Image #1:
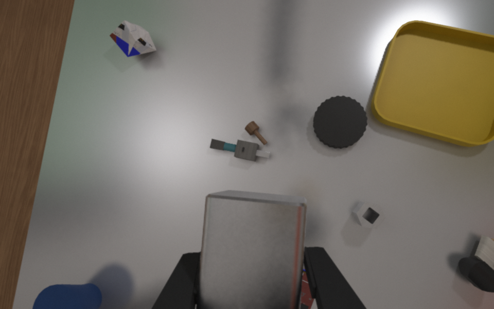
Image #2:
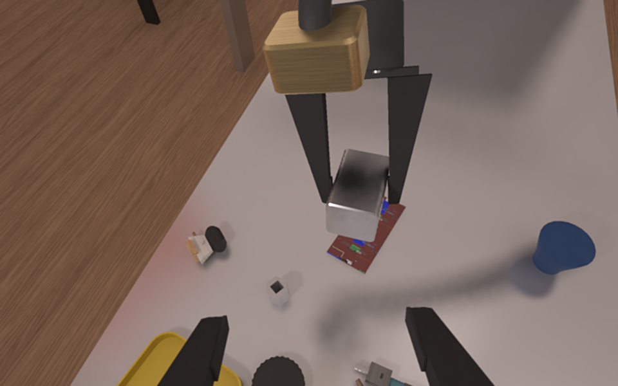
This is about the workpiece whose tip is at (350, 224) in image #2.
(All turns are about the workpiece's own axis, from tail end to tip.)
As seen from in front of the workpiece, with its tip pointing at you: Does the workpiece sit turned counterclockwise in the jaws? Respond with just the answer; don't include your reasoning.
no

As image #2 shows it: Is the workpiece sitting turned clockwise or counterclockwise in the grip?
clockwise

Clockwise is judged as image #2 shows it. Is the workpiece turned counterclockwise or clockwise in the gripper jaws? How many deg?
10 degrees clockwise

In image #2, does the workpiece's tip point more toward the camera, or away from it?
toward

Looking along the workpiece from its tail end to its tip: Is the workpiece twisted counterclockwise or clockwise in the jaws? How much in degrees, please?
10 degrees counterclockwise
